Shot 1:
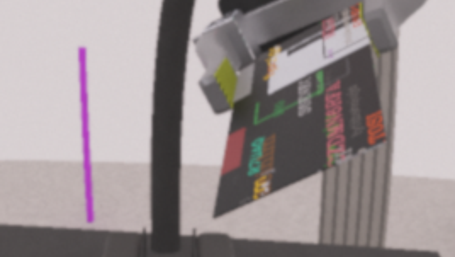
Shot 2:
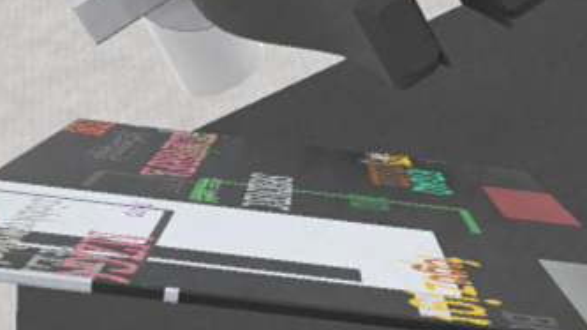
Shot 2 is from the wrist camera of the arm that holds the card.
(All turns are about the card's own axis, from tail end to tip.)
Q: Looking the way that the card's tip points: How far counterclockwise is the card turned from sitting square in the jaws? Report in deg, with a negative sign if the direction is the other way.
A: -7
